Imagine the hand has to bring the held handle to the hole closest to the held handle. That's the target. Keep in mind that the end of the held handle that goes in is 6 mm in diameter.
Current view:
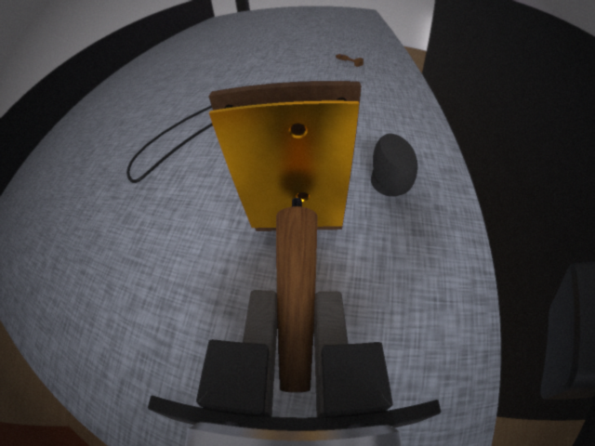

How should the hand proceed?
Swing the held handle's rear end 4.5° toward the viewer, pivoting on its leading end. Shift the held handle 3 mm to the right and 2 mm toward the viewer. Then guide it straight in.
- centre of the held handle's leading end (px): (296, 200)
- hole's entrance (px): (302, 196)
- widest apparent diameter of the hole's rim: 12 px
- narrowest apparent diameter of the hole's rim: 7 px
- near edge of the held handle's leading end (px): (296, 197)
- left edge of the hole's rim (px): (297, 196)
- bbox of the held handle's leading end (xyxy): [291, 197, 302, 203]
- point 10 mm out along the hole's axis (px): (302, 211)
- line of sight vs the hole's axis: 50.5°
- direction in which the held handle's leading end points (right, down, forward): [0.01, -0.88, 0.48]
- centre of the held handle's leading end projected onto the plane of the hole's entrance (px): (297, 198)
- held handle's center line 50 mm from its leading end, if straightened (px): (295, 285)
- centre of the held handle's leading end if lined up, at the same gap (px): (302, 198)
